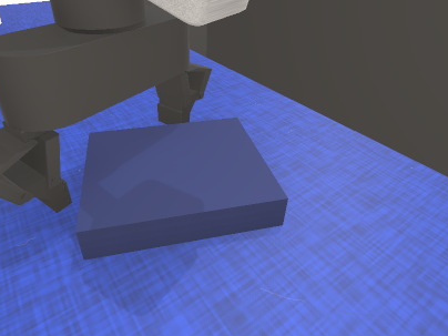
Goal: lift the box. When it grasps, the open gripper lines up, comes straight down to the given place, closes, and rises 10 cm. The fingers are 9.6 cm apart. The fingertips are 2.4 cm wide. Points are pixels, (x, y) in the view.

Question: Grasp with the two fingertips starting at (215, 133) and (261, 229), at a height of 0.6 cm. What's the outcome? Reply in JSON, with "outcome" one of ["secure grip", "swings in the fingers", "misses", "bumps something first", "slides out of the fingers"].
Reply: {"outcome": "secure grip"}
